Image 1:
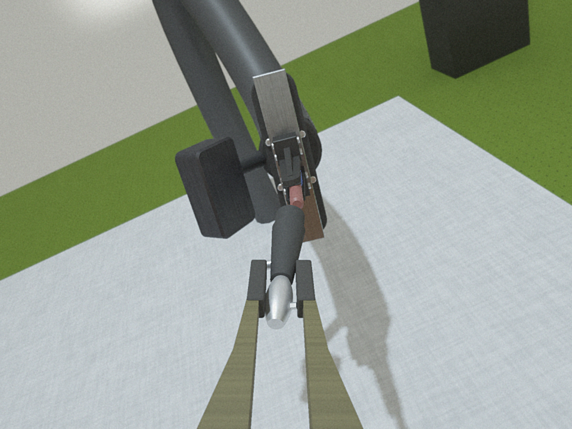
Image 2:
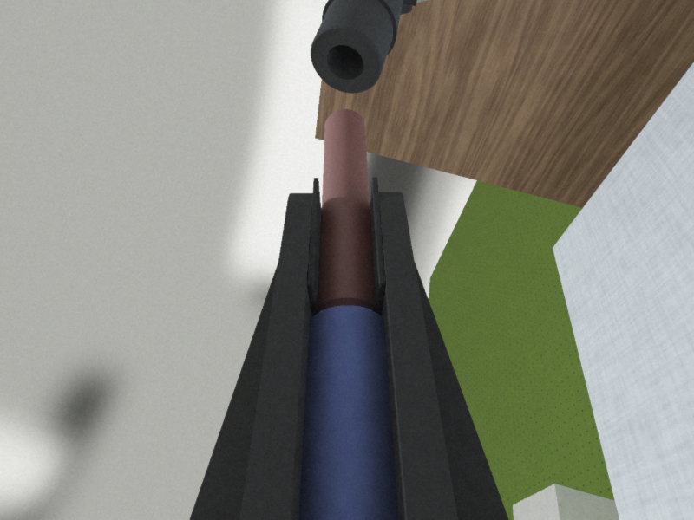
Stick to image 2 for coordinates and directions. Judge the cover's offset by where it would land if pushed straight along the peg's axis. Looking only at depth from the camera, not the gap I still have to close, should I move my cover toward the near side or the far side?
Toward the far side.
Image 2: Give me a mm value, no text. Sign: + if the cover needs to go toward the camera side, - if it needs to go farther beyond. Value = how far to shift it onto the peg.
-3.8
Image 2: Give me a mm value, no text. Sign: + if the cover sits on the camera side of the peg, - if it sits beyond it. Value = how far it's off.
3.8
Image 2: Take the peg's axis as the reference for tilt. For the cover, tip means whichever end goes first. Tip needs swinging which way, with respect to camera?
Toward the camera.
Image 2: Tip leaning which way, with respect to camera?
Away from the camera.
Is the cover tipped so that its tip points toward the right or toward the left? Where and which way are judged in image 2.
Its tip points toward the left.
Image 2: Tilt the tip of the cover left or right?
Right
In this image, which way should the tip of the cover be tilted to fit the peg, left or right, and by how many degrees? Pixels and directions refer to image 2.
Right, 16 degrees
